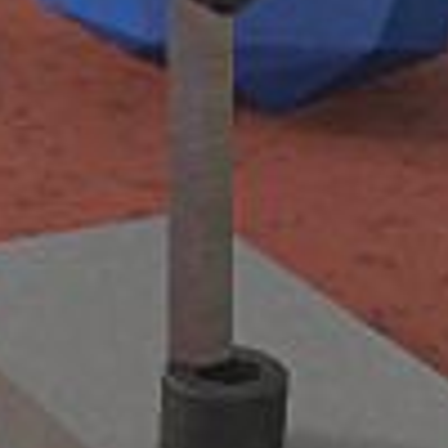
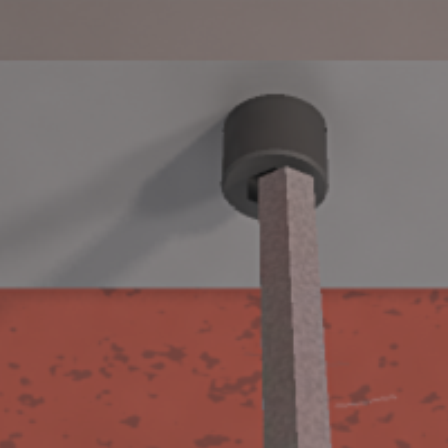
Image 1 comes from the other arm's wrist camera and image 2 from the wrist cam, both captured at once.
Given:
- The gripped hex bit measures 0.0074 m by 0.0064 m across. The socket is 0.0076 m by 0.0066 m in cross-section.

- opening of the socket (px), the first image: (226, 369)
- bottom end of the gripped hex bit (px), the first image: (200, 354)
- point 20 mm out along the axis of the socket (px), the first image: (238, 186)
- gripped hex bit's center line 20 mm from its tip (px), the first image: (200, 170)
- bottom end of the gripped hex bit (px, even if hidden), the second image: (285, 185)
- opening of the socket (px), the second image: (274, 188)
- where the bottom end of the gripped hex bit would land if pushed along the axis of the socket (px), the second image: (285, 174)
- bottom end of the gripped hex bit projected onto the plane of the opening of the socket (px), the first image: (199, 369)
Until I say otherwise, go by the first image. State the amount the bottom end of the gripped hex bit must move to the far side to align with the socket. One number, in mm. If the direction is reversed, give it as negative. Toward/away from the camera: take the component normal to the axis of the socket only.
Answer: 0.3
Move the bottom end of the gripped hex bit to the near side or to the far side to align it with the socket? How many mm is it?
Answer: 0.3 mm to the far side
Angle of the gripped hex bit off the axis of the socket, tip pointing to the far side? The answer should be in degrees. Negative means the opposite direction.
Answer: 0
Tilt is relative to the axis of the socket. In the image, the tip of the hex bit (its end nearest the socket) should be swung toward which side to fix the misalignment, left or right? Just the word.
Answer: left
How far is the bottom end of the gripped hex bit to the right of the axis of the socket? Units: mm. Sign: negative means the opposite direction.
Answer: -2.8
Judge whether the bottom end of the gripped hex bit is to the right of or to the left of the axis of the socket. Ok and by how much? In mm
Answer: 2.8 mm left
